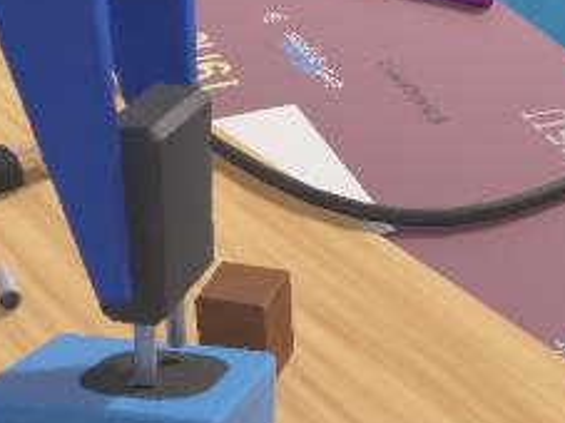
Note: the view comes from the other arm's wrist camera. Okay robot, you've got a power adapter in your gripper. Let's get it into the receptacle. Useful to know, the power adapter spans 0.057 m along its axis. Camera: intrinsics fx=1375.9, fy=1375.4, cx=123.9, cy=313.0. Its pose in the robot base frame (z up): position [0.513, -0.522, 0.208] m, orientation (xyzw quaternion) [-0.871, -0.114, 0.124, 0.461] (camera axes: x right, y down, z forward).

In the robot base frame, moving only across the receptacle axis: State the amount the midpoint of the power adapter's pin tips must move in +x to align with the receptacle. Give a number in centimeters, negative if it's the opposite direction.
-0.1

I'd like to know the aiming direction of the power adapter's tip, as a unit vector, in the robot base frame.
[-0.01, -0.17, -0.99]

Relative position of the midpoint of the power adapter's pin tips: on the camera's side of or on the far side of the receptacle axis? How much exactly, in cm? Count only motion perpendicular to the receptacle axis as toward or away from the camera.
0.0 cm

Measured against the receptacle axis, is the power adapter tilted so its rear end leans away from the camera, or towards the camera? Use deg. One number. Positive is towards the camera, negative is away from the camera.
10

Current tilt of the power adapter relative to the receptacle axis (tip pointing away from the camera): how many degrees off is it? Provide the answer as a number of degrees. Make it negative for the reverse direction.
10

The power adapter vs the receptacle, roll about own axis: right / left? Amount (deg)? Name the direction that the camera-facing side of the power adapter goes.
Left, 2°

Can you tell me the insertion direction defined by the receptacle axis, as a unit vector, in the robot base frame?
[0.00, -0.34, -0.94]

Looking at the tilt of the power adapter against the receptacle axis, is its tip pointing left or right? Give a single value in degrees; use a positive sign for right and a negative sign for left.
2

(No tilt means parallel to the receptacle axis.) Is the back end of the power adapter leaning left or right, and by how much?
Left, 2°

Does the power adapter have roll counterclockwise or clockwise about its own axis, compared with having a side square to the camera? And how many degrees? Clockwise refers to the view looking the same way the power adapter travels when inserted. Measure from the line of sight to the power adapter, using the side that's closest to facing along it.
Clockwise, 21°

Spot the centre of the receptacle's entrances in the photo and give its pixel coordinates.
(155, 373)

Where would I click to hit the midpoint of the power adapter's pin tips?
(162, 363)

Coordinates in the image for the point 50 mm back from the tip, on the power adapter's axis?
(154, 137)

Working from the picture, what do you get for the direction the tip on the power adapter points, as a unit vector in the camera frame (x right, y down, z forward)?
[0.04, 0.91, 0.41]

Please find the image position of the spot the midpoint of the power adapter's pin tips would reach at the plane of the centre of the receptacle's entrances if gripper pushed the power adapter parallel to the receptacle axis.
(161, 372)
